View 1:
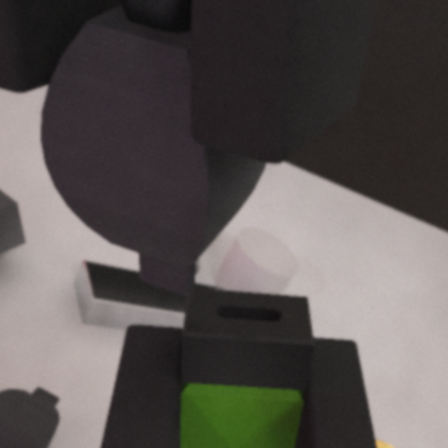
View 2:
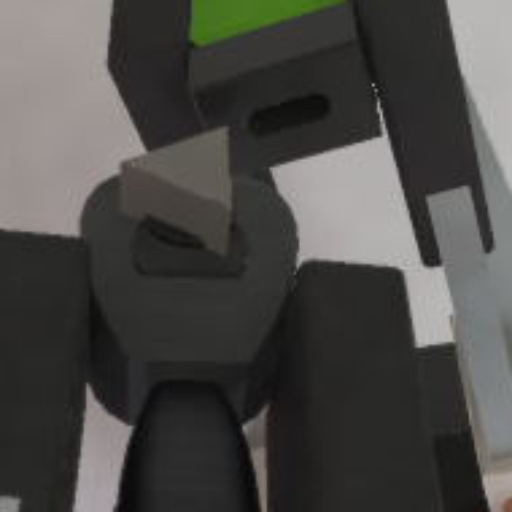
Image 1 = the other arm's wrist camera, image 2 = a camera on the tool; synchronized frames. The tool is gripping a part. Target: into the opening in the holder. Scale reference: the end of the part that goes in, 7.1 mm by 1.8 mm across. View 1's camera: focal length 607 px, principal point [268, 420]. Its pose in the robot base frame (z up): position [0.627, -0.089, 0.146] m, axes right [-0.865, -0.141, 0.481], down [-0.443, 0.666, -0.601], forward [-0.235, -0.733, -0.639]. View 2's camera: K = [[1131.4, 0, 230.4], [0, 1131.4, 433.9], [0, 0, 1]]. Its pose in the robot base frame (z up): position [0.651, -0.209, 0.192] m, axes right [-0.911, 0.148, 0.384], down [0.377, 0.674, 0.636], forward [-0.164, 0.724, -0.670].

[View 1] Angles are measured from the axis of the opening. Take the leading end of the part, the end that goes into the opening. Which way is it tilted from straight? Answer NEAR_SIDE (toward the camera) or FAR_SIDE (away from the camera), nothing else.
FAR_SIDE

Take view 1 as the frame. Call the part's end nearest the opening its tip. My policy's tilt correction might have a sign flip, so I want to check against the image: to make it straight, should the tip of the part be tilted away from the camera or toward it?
The tip should be tilted toward the camera.
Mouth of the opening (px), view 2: [287, 115]

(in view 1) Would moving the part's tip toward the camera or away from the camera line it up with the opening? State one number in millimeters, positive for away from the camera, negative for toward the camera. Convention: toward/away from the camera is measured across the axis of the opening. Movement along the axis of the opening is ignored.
0

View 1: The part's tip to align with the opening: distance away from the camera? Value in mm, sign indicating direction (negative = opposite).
0
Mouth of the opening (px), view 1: [249, 312]

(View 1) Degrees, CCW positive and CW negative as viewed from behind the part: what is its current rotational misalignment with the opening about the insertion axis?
-22.9°
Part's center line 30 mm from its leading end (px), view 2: [187, 418]
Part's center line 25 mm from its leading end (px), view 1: [161, 56]
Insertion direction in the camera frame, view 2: [0.00, -0.74, 0.67]
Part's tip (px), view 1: [167, 284]

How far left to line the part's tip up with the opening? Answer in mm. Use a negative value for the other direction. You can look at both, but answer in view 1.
-10

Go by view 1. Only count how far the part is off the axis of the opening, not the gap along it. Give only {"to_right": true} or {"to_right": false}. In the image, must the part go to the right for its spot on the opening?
{"to_right": true}
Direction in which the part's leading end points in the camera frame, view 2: [-0.04, -0.81, 0.59]
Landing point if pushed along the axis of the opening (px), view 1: [167, 305]
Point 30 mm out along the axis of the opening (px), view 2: [302, 335]
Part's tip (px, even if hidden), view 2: [183, 160]
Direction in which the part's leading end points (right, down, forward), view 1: [-0.11, 0.64, 0.76]
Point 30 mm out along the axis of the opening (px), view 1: [277, 34]
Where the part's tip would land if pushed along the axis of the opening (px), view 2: [183, 142]
